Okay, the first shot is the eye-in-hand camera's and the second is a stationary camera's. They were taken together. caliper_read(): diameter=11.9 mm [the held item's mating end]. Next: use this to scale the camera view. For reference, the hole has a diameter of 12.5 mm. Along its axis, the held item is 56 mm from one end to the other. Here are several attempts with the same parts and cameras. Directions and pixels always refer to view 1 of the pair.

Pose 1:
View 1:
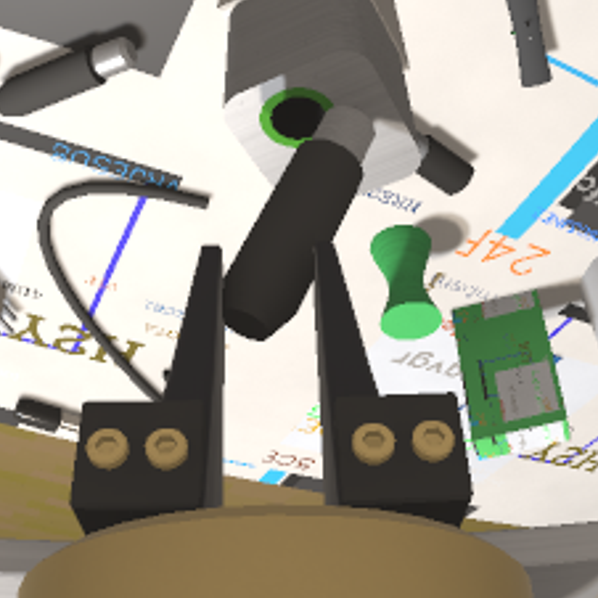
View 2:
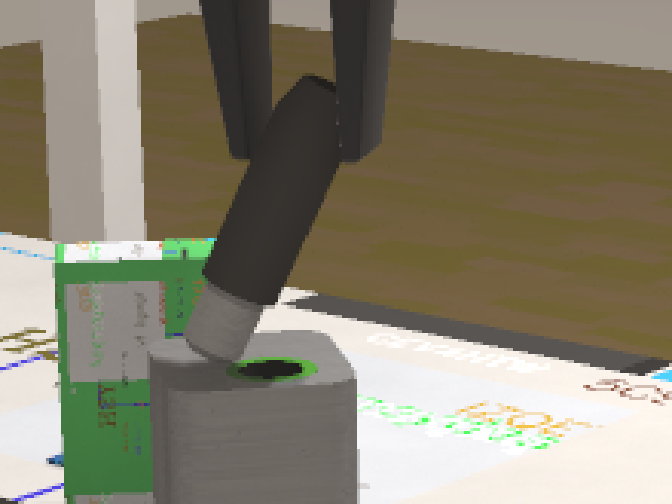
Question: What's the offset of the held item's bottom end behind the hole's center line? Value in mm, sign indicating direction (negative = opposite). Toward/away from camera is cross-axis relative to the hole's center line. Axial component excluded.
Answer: -0.3

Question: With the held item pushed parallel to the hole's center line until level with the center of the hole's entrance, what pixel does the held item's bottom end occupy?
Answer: (351, 113)

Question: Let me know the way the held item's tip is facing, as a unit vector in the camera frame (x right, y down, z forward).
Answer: [0.41, -0.77, 0.49]

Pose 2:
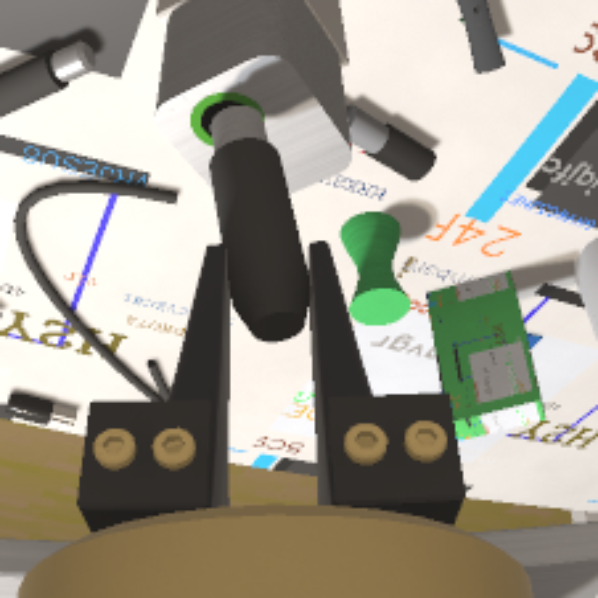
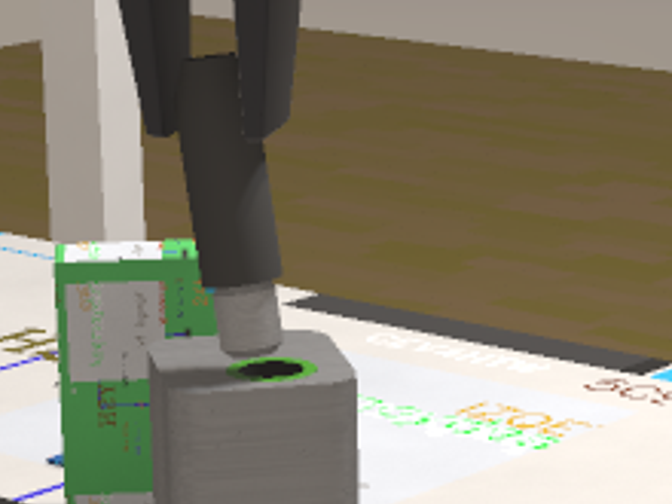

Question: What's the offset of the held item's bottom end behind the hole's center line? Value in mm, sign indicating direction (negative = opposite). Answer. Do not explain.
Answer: -3.7

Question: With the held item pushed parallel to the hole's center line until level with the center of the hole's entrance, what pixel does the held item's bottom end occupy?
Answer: (236, 109)

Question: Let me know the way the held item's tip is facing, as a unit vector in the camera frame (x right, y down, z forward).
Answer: [-0.16, -0.79, 0.59]

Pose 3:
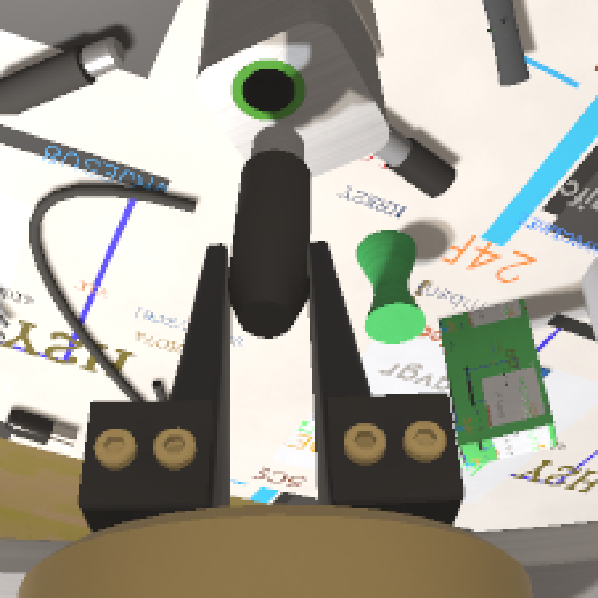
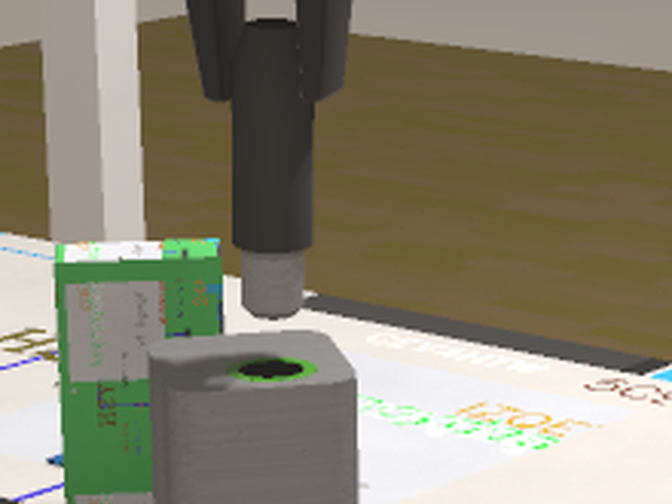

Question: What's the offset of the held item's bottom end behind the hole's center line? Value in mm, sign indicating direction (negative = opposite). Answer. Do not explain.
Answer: 8.5

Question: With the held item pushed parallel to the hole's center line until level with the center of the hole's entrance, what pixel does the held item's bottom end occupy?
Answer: (278, 120)

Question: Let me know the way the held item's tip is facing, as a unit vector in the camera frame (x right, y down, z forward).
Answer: [0.06, -0.69, 0.72]

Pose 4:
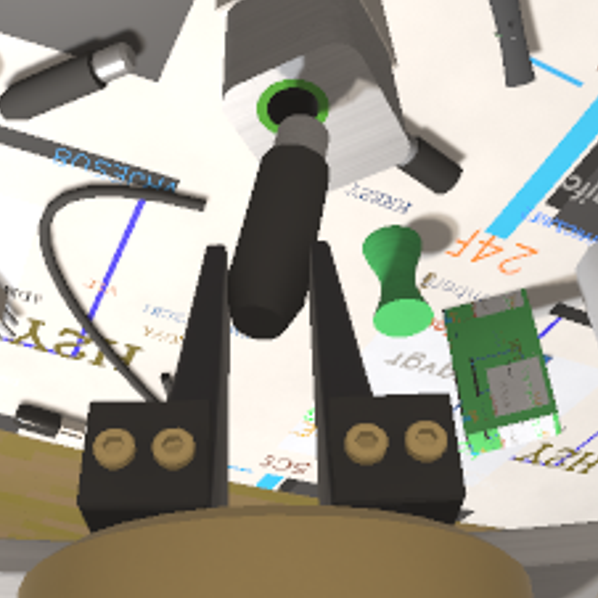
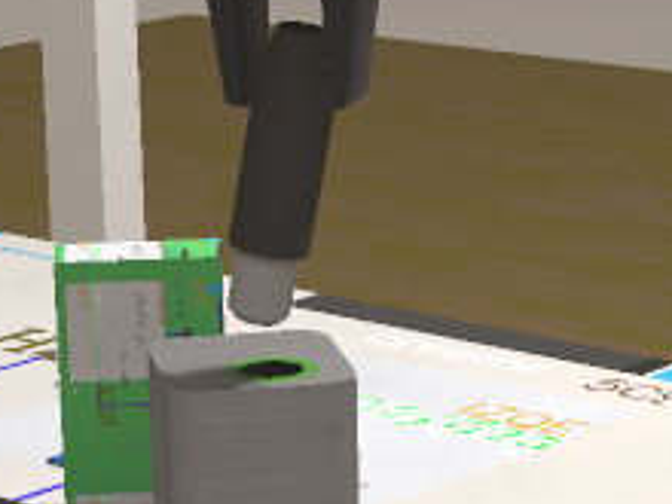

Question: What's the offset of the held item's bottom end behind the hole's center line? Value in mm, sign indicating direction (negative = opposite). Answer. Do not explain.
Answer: -0.9

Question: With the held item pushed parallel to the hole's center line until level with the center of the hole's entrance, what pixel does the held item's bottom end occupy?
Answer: (302, 105)

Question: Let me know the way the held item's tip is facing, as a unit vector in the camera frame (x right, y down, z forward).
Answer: [0.18, -0.74, 0.65]

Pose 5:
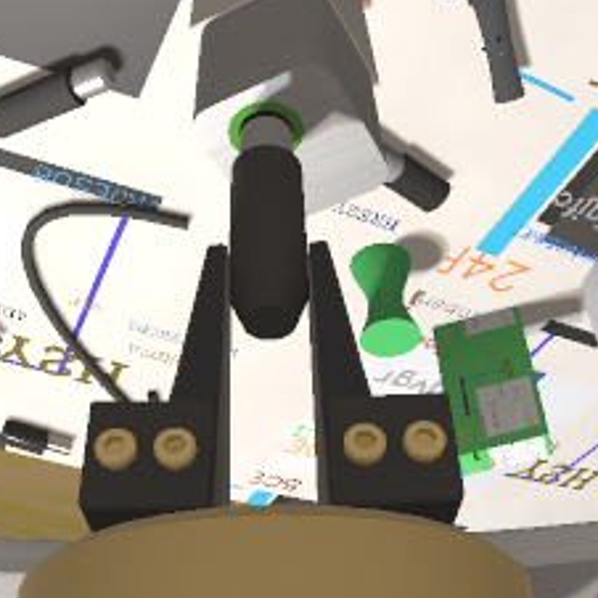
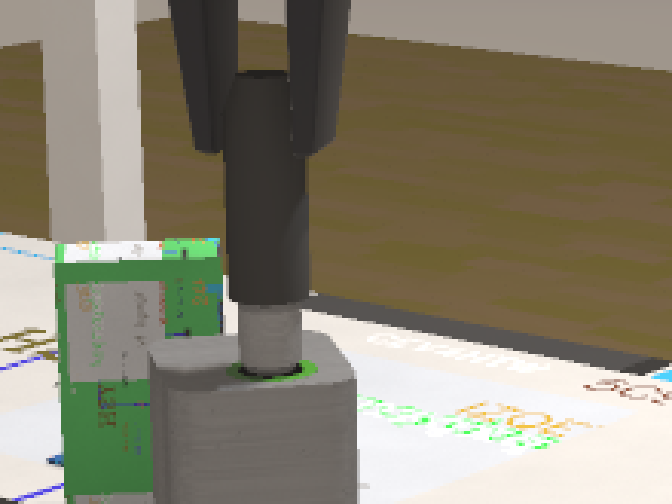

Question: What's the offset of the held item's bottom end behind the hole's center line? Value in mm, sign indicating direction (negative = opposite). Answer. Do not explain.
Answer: 0.0

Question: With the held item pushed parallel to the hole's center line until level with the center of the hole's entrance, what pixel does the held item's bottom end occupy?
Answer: (265, 132)

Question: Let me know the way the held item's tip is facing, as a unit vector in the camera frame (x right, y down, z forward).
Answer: [-0.01, -0.74, 0.68]
